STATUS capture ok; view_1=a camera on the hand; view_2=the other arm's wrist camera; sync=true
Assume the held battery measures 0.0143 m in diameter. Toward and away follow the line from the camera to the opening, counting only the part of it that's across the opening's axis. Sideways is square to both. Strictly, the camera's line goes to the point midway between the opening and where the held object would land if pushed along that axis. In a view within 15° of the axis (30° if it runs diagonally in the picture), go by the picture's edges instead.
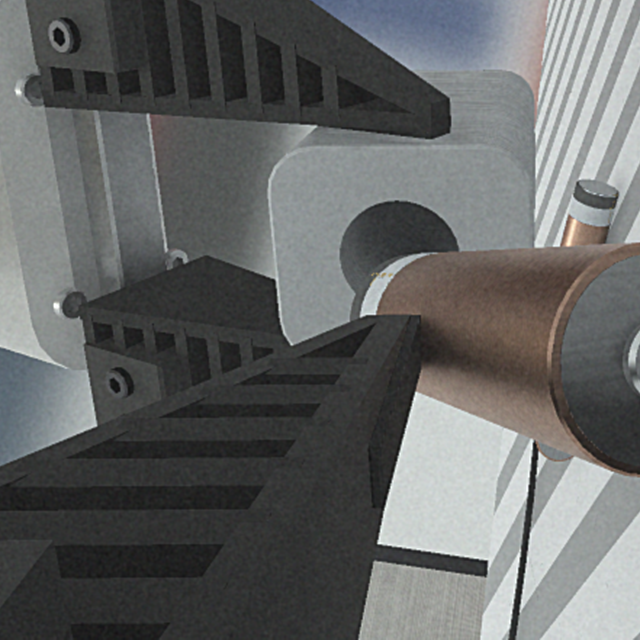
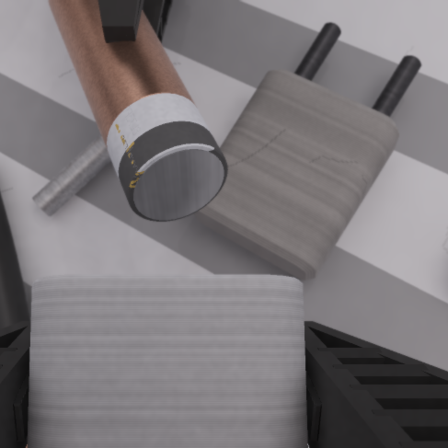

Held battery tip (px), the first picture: (413,318)
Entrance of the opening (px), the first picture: (400,258)
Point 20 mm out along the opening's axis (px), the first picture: (371,325)
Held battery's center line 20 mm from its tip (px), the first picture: (478,329)
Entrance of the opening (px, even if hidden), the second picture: (166,291)
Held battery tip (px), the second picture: (179,187)
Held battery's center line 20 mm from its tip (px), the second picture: (135,95)
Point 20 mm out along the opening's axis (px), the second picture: (166,137)
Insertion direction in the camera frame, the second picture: [0.00, 0.99, -0.13]
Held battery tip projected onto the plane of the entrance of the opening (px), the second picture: (179,294)
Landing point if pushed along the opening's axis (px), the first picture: (428,271)
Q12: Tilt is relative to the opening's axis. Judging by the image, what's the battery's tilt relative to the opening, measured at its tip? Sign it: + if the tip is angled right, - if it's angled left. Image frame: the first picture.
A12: -16°
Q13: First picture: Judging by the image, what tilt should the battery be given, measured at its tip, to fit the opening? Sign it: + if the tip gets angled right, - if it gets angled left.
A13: 16°
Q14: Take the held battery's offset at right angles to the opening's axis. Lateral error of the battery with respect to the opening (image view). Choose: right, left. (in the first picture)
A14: Right
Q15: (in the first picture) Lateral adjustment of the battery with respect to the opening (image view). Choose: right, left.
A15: Left
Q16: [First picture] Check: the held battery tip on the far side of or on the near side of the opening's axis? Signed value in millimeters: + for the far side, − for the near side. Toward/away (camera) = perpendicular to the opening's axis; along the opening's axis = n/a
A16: +0.4
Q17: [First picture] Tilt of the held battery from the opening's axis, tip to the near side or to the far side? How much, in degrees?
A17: Far side, 28°
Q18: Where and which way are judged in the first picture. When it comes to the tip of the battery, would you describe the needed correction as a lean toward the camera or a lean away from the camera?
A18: Toward
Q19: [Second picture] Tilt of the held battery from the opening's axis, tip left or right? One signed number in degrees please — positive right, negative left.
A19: +19
